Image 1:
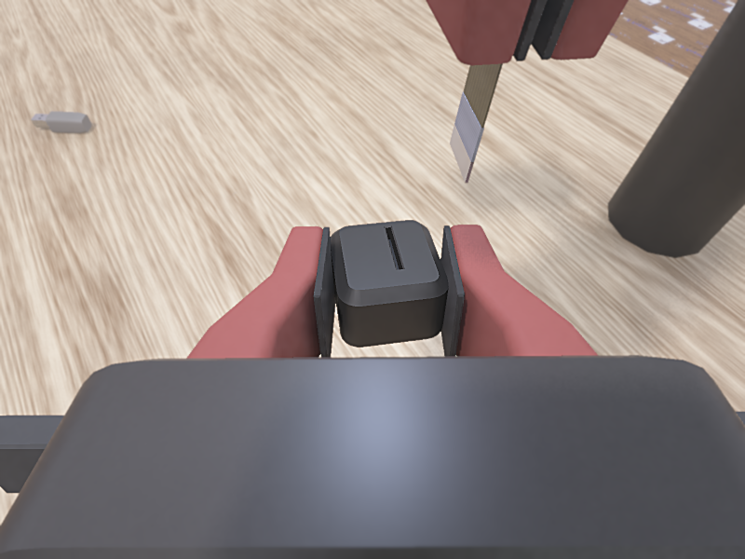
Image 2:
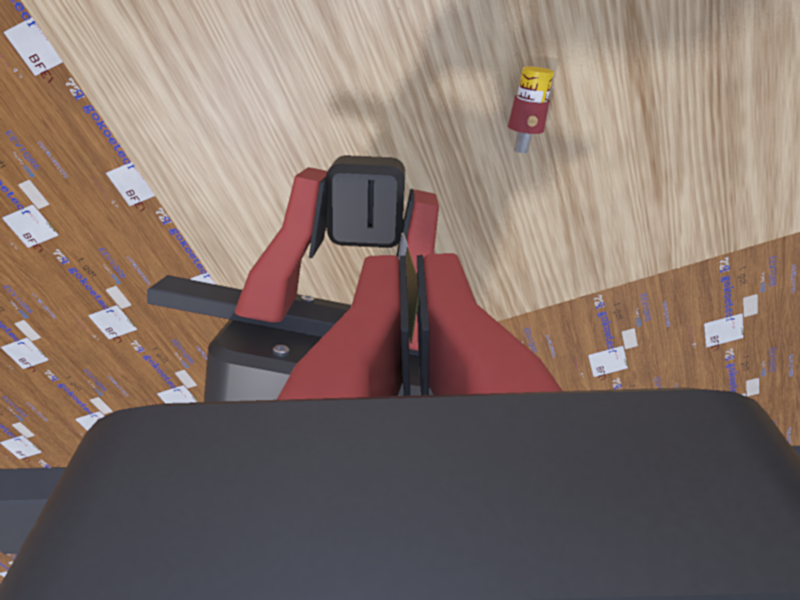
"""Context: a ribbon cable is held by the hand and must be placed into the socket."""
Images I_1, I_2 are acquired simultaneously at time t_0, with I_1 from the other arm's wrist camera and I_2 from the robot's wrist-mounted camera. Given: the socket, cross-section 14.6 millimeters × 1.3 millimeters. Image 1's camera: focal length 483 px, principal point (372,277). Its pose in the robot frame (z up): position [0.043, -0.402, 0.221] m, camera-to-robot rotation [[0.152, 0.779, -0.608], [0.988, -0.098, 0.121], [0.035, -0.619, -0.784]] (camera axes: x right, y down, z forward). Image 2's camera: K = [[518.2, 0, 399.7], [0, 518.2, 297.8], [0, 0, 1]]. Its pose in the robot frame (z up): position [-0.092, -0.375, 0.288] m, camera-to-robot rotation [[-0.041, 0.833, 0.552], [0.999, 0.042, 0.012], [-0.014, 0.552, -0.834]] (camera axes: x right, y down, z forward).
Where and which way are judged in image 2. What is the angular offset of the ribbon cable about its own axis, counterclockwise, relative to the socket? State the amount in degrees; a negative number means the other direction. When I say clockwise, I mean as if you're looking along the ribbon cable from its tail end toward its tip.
-5

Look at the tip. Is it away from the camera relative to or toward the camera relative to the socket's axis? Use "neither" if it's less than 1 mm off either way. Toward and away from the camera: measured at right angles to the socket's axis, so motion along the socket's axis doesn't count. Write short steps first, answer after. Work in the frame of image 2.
Image 2: tip at (399,257), socket at (370,204)
Image 1: tip at (458,162), socket at (393,246)
Let g be the gap along the axis, d the offset away from image 2's camera, and s the offset to the right in image 2
s ≈ 10.5 mm
In image 2 it looks 11.4 mm out along the axis: 0.28 g + 0.95 d - 0.11 s = 11.4
In image 1 it looks 15.6 mm out along the axis: 0.76 g - 0.65 d + 0.06 s = 15.6
Solving: g = 24.8 mm, d = 5.9 mm
So: away

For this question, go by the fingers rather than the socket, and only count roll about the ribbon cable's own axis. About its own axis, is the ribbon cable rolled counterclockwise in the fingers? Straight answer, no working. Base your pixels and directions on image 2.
no

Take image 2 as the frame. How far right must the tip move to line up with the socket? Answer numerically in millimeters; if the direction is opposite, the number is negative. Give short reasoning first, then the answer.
Tip at (399,257), socket at (370,204)
Gap along the axis ≈ 24.8 mm
Pushed straight in, it lands at (401,228)
Its miss has a component of 34.2 px right
Scale that way ≈ 3.25 px/mm
Offset = 34.2 / 3.25 = 10.5 mm
So: -10.5

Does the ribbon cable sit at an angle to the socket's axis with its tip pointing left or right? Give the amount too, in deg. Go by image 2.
left, 7°
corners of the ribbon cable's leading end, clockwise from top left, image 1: (449,143), (452,143), (467,183), (464,182)
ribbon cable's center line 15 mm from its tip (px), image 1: (481,78)
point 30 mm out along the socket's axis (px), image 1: (398,120)
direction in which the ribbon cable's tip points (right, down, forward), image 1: [-0.12, 0.72, 0.68]
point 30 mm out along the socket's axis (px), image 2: (361,237)
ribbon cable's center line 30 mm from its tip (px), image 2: (413,308)
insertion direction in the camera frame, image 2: [0.02, -0.44, 0.90]
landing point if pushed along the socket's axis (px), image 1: (444,263)
